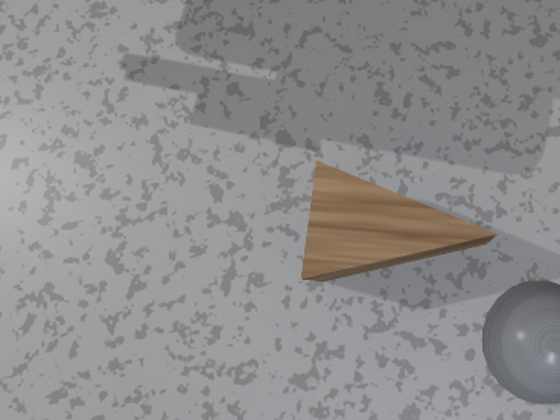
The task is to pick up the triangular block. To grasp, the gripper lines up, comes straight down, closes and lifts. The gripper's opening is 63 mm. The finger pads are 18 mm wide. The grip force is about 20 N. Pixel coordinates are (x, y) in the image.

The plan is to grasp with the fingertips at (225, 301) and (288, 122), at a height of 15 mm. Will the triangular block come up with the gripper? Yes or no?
No
